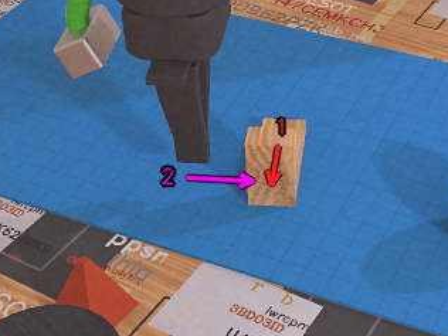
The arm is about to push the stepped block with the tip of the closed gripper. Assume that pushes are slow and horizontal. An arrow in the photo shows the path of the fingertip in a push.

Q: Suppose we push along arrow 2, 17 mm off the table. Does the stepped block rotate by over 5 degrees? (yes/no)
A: yes

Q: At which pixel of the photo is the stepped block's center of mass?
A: [275, 161]
